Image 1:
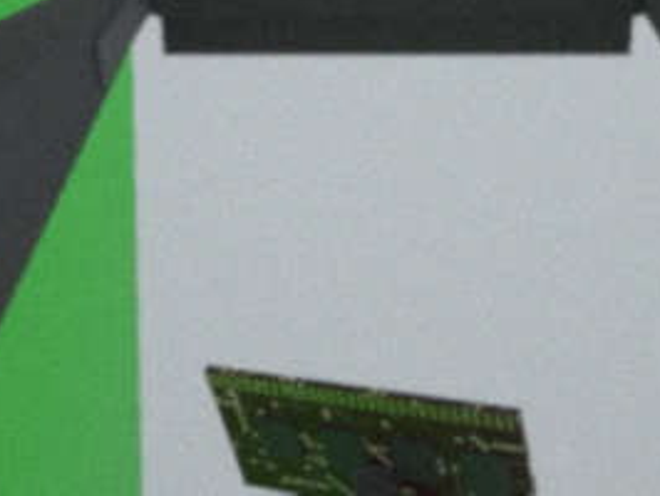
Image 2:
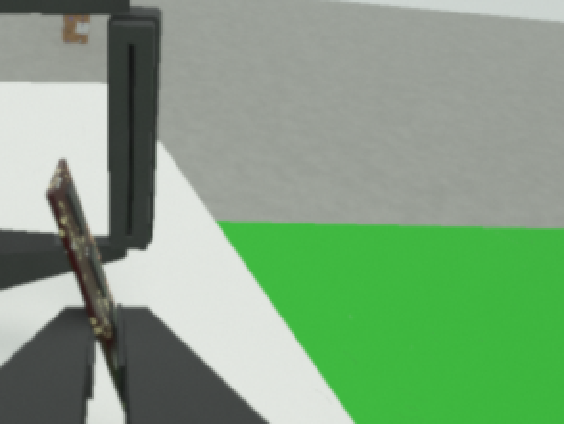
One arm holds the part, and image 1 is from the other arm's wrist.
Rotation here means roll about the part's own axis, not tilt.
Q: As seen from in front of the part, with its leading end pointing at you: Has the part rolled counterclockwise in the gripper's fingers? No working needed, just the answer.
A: no

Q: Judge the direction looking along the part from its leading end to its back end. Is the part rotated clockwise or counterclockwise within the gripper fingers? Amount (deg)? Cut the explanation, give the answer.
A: clockwise, 18.3°
